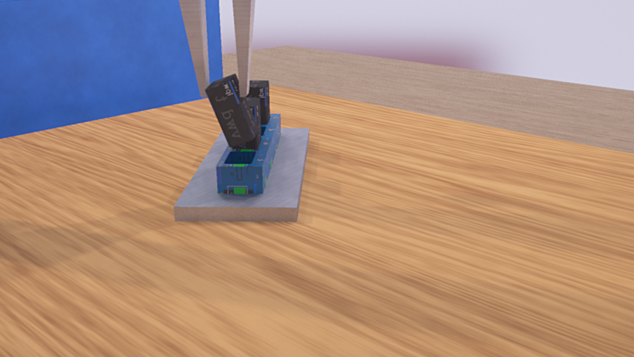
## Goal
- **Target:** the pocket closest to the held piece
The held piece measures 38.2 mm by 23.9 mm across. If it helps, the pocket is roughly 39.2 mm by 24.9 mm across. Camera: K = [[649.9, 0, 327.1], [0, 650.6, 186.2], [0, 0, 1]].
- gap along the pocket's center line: 17.1 mm
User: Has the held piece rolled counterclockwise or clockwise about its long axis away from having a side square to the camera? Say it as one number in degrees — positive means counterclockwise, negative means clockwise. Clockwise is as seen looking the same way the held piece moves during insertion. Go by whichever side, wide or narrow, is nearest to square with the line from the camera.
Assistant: -13
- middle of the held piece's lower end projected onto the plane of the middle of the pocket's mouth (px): (245,156)
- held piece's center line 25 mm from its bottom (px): (233,112)
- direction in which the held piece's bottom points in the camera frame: [0.35, 0.88, 0.31]
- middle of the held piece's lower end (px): (244,138)
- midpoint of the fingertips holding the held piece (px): (225,96)
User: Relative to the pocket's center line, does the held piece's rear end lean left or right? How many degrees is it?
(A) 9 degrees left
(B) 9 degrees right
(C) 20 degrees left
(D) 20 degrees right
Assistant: C
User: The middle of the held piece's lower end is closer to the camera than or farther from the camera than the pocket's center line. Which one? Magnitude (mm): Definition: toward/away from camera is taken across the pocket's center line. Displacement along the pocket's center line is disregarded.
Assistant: Can't tell exactly from this view: probably between 4.0 mm closer and 9.0 mm farther. I'd look again from closer, or from another side.
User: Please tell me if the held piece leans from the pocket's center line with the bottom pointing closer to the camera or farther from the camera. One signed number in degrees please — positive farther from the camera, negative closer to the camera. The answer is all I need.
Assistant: -3
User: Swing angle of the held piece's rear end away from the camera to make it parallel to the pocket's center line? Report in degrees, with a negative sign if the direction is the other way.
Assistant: -3
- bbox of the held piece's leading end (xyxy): [229, 128, 258, 148]
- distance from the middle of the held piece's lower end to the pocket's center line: 5.3 mm
